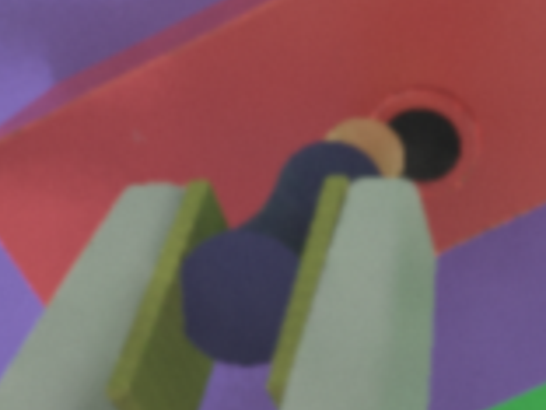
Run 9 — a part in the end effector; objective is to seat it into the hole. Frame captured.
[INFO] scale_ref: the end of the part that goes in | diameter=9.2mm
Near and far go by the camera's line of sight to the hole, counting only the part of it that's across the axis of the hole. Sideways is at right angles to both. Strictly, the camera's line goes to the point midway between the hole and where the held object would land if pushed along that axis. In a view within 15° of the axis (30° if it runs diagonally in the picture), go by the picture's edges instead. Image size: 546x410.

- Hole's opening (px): (421, 145)
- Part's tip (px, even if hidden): (363, 156)
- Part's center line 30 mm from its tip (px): (266, 272)
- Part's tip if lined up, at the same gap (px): (415, 157)
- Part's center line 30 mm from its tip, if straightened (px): (269, 311)
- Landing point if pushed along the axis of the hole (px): (370, 144)

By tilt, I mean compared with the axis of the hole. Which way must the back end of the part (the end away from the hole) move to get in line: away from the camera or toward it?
Away from the camera

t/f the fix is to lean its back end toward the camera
false

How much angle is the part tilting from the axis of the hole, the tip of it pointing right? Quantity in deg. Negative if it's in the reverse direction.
4
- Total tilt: 7 degrees
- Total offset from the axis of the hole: 6 mm
